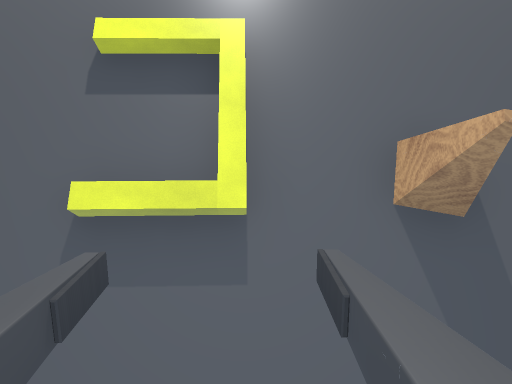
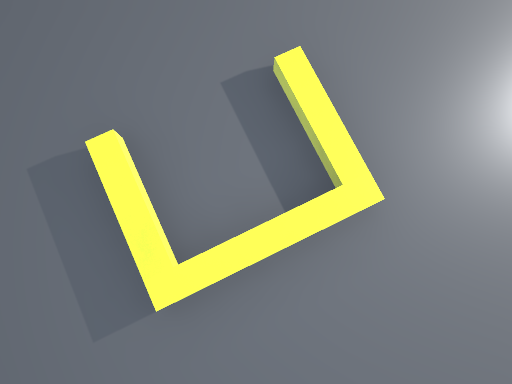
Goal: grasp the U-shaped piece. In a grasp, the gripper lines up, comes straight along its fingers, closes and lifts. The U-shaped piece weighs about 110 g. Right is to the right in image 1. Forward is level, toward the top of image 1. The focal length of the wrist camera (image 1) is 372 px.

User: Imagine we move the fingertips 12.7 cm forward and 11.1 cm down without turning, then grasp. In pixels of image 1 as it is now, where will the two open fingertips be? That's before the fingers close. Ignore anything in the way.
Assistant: (182, 113) and (281, 113)

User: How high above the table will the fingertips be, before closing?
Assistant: 1.3 cm

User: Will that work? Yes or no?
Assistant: Yes

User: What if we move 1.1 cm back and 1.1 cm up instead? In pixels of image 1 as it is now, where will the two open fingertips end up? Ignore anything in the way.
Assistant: (90, 297) and (324, 293)

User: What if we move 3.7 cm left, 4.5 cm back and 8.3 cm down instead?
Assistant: (81, 374) and (223, 371)
